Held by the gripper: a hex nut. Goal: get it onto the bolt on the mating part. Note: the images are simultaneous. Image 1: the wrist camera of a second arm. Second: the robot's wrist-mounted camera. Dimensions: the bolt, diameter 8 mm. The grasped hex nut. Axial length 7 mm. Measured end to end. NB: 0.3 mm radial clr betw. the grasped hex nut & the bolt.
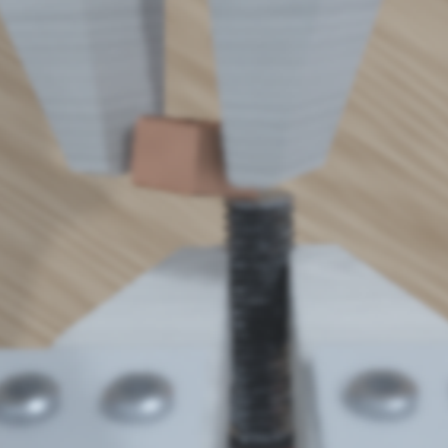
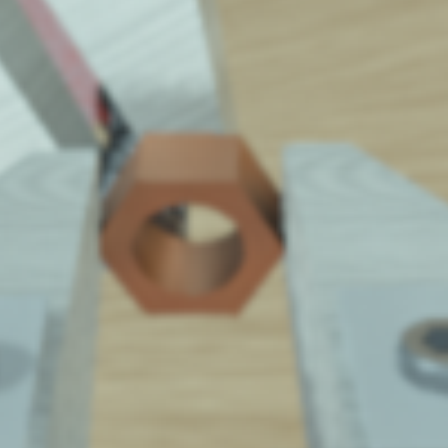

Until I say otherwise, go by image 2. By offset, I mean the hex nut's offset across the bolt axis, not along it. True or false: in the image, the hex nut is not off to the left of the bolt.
True

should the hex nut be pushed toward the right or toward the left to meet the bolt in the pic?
toward the left

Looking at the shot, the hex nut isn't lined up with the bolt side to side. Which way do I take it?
Left

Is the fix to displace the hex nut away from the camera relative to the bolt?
Yes

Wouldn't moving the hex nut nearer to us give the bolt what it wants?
No

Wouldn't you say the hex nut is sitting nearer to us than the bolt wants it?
Yes

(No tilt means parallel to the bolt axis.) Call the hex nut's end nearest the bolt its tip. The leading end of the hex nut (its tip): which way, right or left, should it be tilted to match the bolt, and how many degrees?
Left, 3°

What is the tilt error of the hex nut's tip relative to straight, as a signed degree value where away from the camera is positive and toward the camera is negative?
-7°

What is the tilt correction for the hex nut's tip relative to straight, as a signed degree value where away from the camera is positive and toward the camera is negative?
+7°
